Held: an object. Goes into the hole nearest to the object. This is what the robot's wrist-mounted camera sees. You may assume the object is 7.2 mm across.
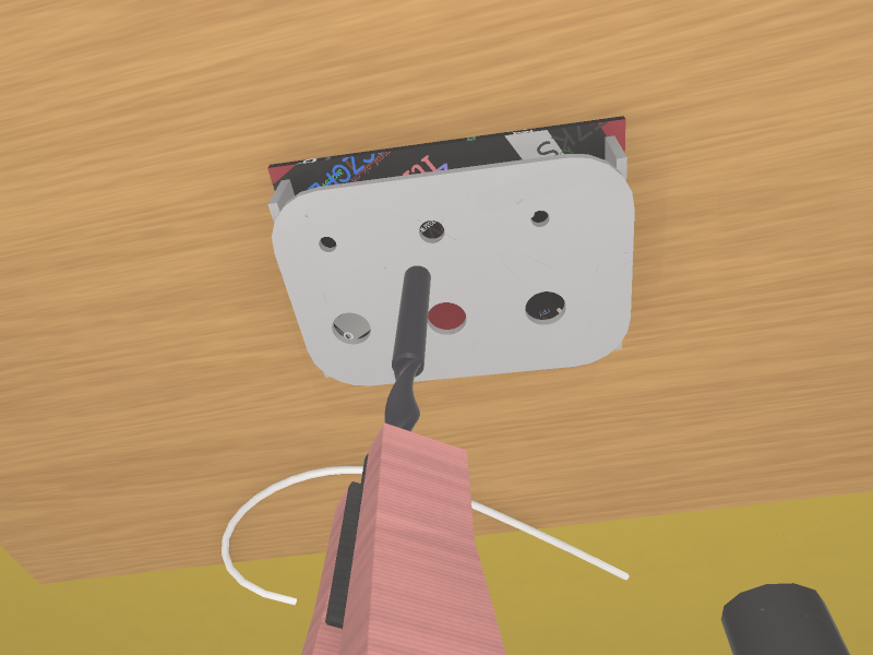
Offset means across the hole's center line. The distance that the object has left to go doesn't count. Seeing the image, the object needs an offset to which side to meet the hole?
The right

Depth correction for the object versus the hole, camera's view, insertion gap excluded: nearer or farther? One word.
farther

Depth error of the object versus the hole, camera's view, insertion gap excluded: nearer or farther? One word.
nearer

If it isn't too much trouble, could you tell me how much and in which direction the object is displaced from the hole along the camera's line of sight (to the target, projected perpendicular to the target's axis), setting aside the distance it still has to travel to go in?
3 mm toward the camera
